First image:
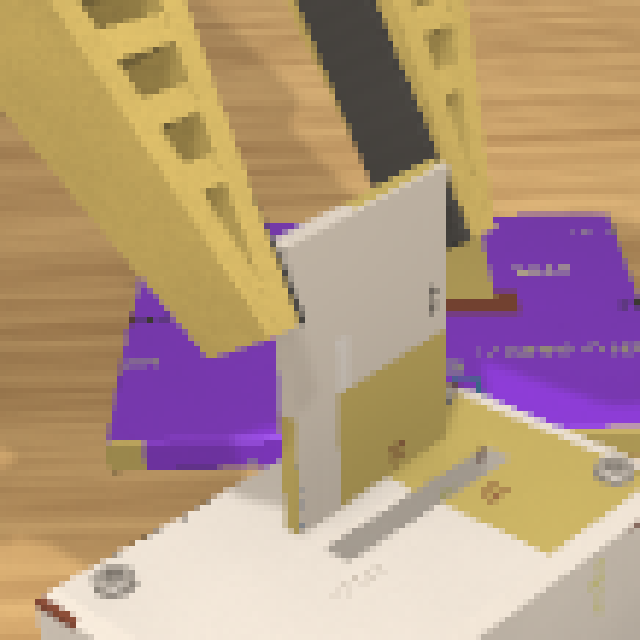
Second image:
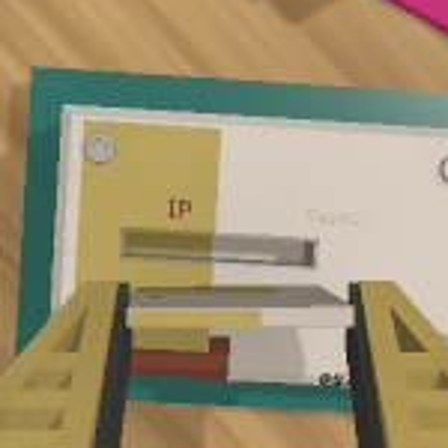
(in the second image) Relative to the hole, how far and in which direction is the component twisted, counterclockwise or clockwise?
It's twisted 3° counterclockwise.
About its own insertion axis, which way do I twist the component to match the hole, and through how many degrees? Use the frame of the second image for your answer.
Clockwise, through 3 degrees.
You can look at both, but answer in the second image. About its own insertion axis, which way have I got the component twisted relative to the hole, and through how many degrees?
Counterclockwise, through 3 degrees.
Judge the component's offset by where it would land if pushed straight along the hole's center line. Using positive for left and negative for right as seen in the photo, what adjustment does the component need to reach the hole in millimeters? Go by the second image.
+1 mm
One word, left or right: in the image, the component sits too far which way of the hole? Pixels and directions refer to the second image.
right
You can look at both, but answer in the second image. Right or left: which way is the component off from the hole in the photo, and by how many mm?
Right, 1 mm
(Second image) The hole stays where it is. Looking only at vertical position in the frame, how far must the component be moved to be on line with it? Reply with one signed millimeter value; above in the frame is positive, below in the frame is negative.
+6 mm
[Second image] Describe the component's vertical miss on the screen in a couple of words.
Too far down
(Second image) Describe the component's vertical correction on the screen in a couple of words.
Move it up
